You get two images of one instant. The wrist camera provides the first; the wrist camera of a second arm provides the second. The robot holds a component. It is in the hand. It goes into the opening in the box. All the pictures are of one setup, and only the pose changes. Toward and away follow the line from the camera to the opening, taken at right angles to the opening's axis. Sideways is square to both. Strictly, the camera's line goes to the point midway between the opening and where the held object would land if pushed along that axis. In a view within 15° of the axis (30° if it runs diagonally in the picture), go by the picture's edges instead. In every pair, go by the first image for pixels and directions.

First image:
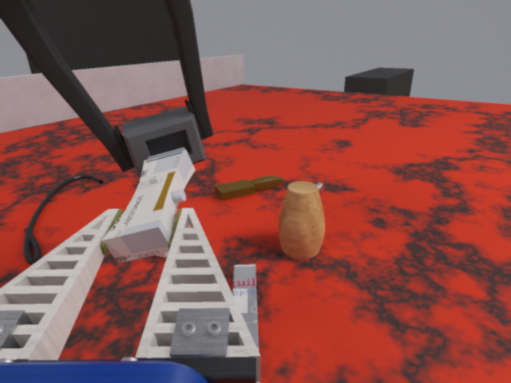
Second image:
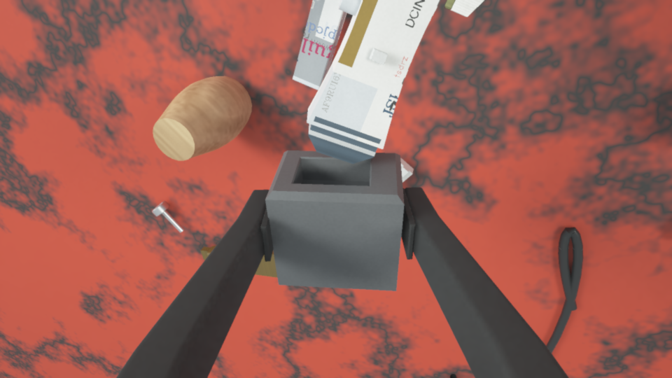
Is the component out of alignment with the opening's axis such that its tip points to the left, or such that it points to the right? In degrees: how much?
right, 23 degrees

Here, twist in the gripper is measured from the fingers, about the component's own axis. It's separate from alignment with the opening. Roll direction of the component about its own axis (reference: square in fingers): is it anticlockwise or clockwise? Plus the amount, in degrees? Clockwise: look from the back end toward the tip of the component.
anticlockwise, 16 degrees

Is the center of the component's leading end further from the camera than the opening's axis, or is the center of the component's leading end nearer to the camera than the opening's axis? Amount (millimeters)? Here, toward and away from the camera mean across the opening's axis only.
further, 5 mm

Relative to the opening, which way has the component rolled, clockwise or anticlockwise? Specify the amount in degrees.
anticlockwise, 6 degrees
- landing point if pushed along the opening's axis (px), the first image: [172, 155]
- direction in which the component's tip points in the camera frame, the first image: [-0.01, -0.57, 0.82]

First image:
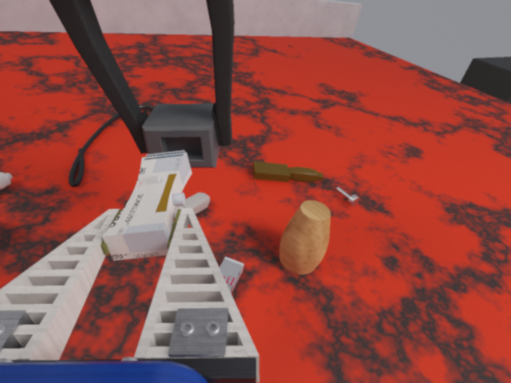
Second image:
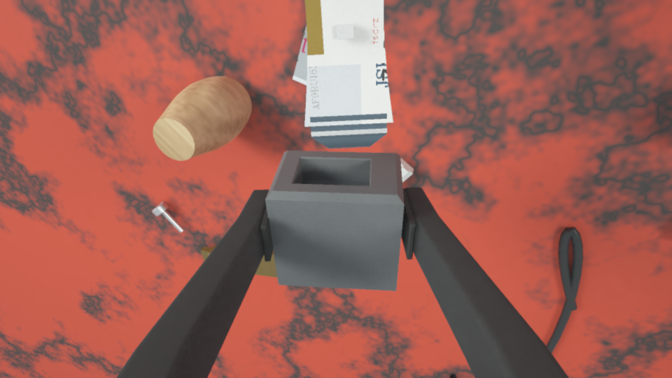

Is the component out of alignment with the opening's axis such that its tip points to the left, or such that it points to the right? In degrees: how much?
left, 1 degree

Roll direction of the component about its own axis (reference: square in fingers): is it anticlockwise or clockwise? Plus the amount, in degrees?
anticlockwise, 6 degrees

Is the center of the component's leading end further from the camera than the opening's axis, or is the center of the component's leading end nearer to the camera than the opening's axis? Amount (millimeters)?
further, 2 mm

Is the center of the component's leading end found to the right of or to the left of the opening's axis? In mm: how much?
left, 5 mm

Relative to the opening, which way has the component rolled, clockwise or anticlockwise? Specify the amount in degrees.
anticlockwise, 6 degrees
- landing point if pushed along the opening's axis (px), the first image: [173, 149]
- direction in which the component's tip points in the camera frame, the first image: [-0.03, -0.56, 0.83]

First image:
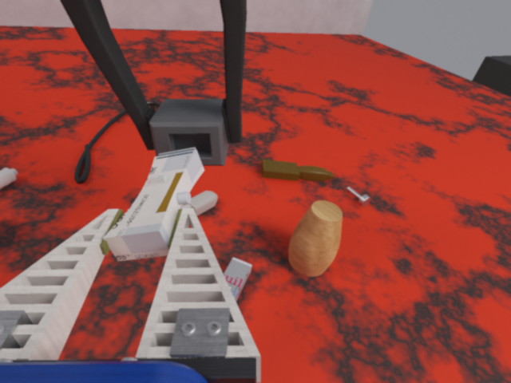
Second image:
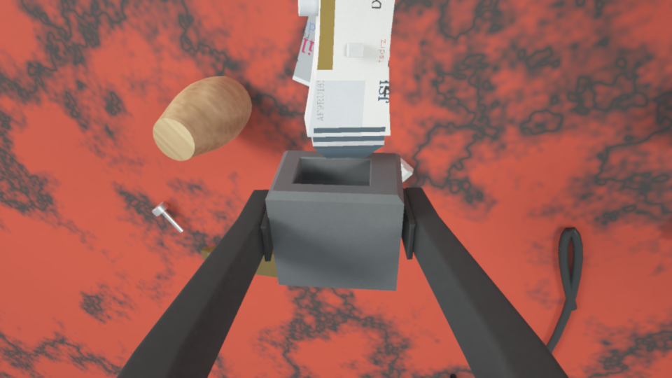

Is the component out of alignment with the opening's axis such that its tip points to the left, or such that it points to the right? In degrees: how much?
right, 3 degrees

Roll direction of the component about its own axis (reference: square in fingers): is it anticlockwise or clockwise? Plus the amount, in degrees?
anticlockwise, 13 degrees

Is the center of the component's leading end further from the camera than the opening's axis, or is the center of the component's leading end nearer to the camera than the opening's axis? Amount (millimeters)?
further, 5 mm

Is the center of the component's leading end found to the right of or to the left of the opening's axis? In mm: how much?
left, 2 mm

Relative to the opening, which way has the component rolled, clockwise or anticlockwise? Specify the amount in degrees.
anticlockwise, 13 degrees
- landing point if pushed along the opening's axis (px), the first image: [185, 151]
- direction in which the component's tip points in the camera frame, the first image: [0.08, -0.59, 0.81]

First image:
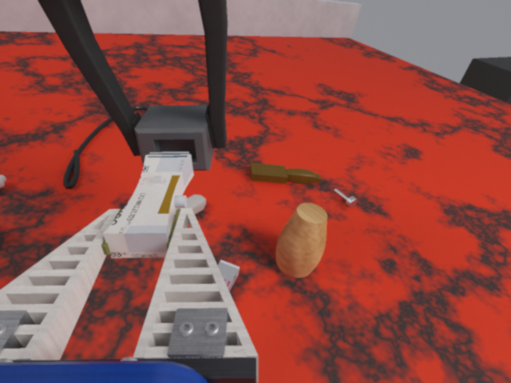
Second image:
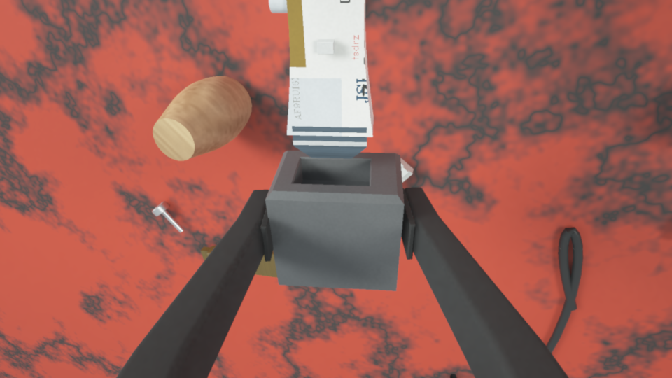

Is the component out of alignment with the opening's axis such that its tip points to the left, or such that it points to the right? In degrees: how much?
0 degrees

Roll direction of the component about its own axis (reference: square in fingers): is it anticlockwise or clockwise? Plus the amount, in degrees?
0 degrees

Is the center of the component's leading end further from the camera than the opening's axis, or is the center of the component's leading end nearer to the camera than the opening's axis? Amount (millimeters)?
0 mm

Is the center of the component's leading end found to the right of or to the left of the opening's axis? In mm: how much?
0 mm

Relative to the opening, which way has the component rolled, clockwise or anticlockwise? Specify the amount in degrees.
0 degrees
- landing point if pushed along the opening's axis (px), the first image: [175, 151]
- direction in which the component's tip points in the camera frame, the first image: [-0.01, -0.57, 0.82]

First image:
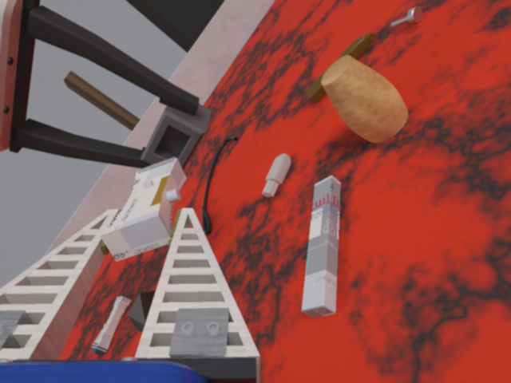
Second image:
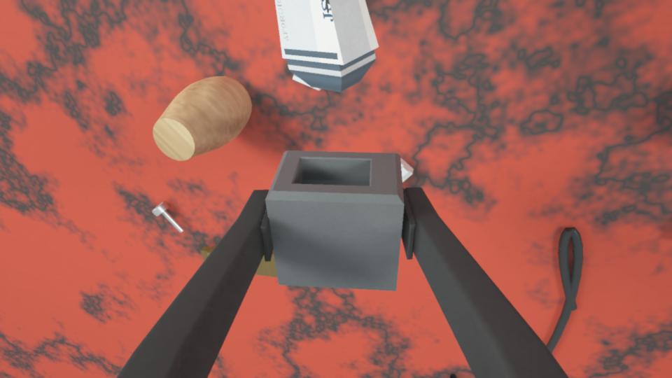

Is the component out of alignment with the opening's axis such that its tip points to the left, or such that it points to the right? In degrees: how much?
left, 1 degree

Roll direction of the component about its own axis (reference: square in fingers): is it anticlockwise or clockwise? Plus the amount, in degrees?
anticlockwise, 18 degrees

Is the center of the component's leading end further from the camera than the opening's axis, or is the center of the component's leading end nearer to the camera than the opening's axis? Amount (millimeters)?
further, 1 mm

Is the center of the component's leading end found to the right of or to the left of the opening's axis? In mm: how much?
right, 1 mm

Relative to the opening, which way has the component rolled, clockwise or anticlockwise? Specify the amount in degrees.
clockwise, 40 degrees
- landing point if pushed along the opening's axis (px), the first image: [173, 147]
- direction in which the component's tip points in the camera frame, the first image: [-0.09, -0.43, 0.90]
